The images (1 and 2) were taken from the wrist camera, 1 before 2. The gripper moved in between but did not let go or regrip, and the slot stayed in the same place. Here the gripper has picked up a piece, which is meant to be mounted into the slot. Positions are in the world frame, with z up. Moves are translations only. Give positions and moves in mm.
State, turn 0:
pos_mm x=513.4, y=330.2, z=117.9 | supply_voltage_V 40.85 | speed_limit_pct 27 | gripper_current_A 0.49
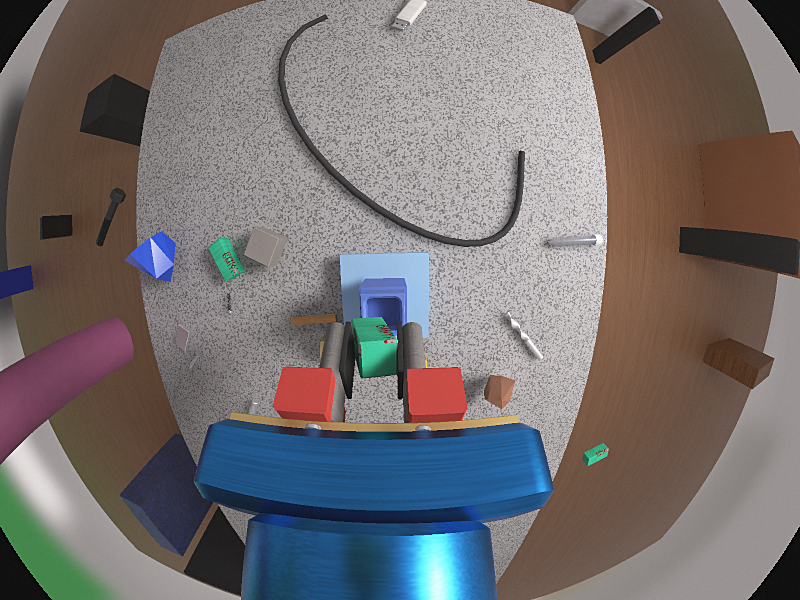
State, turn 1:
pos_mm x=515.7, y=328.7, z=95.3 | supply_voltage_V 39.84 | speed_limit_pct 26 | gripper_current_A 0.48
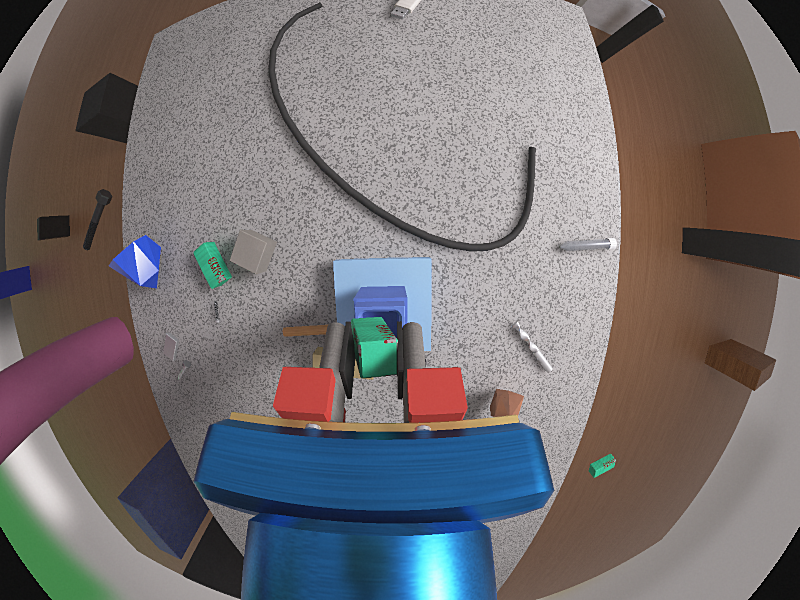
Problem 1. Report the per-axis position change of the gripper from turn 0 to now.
x=2.3, y=-1.5, z=-22.6
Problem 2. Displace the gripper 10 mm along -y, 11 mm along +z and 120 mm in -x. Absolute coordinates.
x=395.7, y=318.7, z=106.3
